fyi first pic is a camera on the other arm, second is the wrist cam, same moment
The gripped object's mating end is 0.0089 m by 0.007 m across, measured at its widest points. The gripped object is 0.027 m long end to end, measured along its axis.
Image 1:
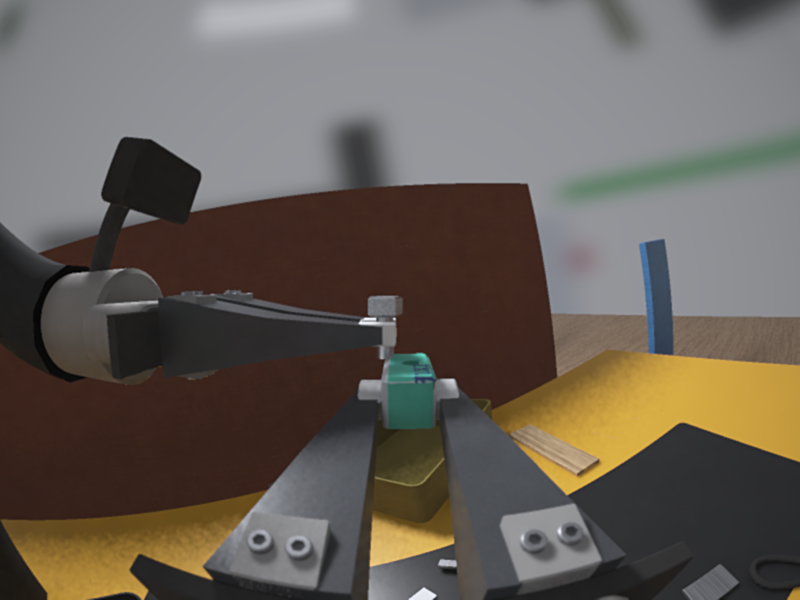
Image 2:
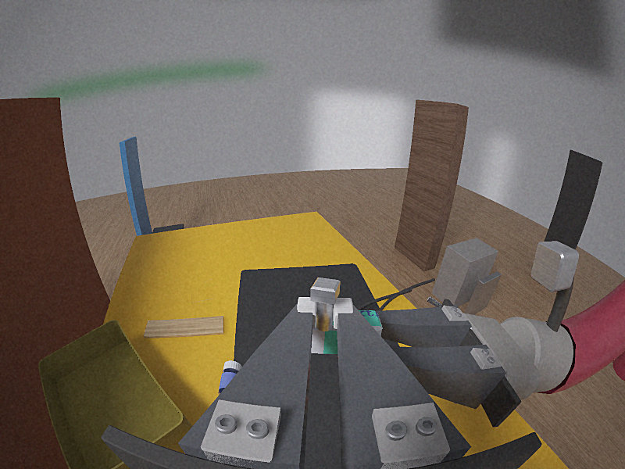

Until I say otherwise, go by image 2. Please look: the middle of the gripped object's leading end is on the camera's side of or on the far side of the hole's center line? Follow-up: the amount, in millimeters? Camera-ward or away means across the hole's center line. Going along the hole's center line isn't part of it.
camera's side, 13 mm

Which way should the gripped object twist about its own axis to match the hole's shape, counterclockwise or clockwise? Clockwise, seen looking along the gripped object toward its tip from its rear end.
counterclockwise

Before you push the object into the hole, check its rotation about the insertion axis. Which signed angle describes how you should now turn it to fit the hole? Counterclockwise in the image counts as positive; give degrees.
+14°

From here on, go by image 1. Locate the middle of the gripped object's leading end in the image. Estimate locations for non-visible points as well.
(386, 357)

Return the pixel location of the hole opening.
(413, 362)

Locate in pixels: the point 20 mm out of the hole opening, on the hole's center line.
(413, 315)

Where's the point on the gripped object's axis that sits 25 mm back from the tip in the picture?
(385, 301)

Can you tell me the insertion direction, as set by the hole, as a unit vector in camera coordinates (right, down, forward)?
[0.01, 1.00, 0.05]

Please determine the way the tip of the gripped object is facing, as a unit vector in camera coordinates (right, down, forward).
[0.01, 1.00, 0.03]

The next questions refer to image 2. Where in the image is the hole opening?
(342, 315)

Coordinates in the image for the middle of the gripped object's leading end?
(324, 326)

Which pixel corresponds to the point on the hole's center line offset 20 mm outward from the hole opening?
(344, 286)

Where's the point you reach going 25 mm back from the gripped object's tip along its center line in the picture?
(325, 287)

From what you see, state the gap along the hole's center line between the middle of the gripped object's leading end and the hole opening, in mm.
0 mm

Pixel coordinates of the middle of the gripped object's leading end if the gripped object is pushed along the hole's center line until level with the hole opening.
(324, 326)

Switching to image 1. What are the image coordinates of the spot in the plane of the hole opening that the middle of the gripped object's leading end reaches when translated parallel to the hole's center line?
(386, 357)

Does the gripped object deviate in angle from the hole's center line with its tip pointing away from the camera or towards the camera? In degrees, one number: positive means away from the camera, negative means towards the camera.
-1

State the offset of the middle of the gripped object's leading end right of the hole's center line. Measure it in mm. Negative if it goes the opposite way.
-12

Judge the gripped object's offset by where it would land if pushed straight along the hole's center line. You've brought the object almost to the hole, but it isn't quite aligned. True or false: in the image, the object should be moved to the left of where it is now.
False

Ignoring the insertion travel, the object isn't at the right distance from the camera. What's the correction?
Bring it closer to the camera.

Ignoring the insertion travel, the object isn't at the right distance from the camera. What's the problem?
It's too far from the camera.
